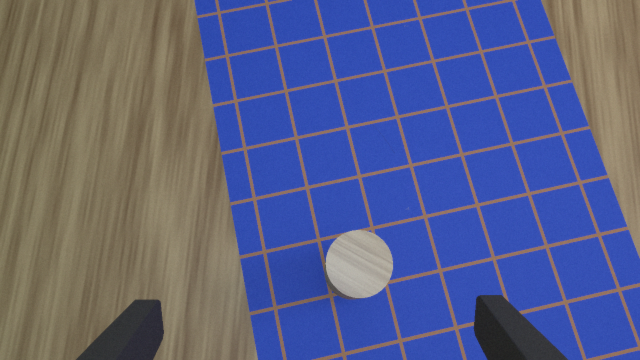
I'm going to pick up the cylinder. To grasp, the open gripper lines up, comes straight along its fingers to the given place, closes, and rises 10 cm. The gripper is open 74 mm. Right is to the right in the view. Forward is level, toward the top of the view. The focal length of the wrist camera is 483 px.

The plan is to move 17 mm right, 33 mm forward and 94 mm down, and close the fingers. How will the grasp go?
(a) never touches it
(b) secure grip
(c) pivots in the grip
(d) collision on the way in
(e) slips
a

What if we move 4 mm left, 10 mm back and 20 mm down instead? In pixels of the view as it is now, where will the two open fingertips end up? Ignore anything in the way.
[169, 353] and [441, 349]

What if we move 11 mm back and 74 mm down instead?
[221, 342] and [416, 339]

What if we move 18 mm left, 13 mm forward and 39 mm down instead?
[147, 270] and [378, 267]
